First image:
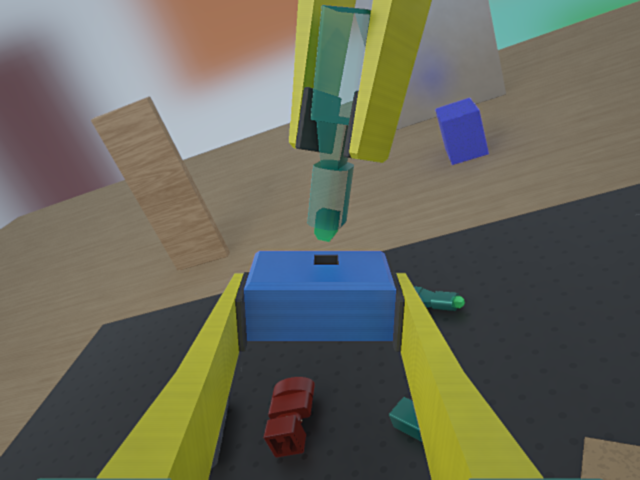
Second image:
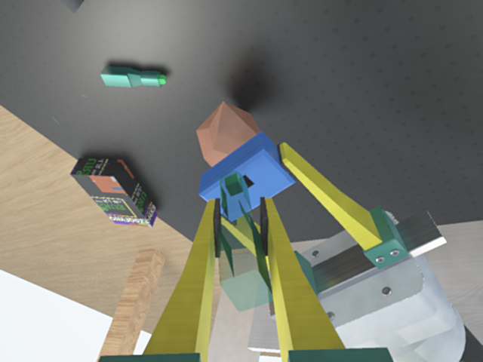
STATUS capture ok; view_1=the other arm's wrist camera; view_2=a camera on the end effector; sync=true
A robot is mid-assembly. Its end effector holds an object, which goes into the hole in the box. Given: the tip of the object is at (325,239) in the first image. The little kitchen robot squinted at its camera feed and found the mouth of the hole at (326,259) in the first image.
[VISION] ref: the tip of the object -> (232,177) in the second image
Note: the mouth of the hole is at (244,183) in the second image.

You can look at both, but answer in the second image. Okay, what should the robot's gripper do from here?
Tilt the object's back end 5 degrees to the left and 4 degrees away from the viewer, pivoting on its leading end. Roll it 18 degrees anticlockwise, as seen from its back end. Move the object 5 mm to the right and 5 mm away from the viewer. Then guide it straight in.
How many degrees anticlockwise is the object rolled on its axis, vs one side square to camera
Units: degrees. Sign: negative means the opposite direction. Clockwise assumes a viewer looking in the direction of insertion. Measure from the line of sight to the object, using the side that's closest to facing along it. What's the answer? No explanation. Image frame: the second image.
17
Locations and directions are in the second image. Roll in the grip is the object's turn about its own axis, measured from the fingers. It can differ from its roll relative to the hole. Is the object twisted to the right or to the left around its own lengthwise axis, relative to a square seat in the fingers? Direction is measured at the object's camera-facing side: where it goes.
Left
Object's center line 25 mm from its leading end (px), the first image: (335,151)
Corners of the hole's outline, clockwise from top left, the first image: (314,255), (337,255), (338,264), (314,264)
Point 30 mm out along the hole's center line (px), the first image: (326,148)
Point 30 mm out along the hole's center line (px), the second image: (245,233)
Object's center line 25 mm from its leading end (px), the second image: (237,215)
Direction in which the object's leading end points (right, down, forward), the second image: [-0.09, -0.55, 0.83]
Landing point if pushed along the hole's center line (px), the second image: (232,173)
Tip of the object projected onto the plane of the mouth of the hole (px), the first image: (325,249)
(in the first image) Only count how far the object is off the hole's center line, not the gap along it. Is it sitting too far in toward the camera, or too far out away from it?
Too far out away from it
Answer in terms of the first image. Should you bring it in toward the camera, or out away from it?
In toward the camera
